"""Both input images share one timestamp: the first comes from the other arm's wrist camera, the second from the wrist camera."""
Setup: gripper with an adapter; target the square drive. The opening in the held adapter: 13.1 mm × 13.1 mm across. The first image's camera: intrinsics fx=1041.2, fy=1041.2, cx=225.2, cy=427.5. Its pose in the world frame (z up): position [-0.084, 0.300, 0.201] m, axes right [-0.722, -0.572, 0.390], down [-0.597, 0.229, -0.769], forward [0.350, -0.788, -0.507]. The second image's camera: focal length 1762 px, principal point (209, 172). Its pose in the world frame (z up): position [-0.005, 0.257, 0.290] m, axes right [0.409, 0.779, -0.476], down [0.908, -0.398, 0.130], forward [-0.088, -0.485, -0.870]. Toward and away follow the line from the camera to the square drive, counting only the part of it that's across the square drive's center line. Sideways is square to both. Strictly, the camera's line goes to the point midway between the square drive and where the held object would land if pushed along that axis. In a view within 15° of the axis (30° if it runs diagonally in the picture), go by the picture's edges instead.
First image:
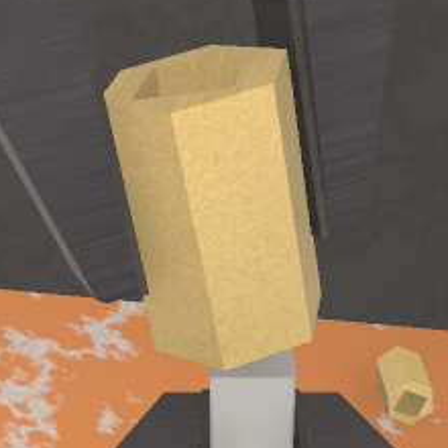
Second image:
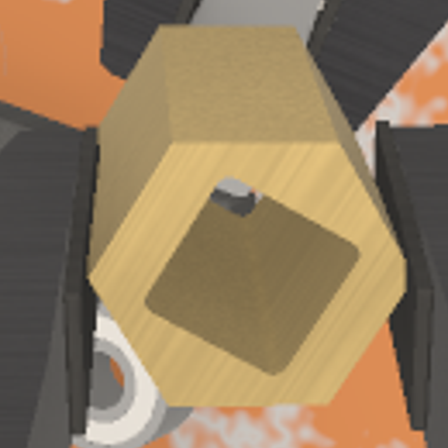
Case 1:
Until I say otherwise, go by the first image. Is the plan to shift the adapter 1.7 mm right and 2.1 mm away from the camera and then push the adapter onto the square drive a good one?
Not yet. Tilt the adapter's rear end 10.0° right and 6.1° away from the camera, pivoting on its leading end. Turn it 10.5° counterclockwise, as seen from its rear end. Then make that move, and push it straight on.
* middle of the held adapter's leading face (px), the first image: (240, 323)
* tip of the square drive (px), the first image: (251, 358)
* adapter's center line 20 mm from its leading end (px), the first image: (215, 196)
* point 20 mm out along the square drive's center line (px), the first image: (253, 231)
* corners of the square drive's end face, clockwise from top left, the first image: (210, 341), (291, 341), (296, 377), (209, 377)
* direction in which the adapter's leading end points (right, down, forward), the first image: [0.18, 0.80, 0.57]
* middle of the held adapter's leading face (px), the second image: (224, 135)
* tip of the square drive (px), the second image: (210, 124)
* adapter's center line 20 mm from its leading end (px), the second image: (238, 206)
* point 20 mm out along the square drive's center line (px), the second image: (178, 196)
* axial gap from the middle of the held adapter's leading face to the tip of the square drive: 6.7 mm
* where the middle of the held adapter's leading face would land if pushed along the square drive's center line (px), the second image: (233, 113)
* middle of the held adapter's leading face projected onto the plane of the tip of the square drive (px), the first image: (240, 364)
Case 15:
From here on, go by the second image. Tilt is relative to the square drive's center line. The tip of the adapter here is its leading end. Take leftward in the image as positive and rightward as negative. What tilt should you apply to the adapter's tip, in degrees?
-10.0°
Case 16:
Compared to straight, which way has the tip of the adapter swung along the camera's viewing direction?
Away from the camera
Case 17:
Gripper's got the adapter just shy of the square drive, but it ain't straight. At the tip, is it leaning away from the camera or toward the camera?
Away
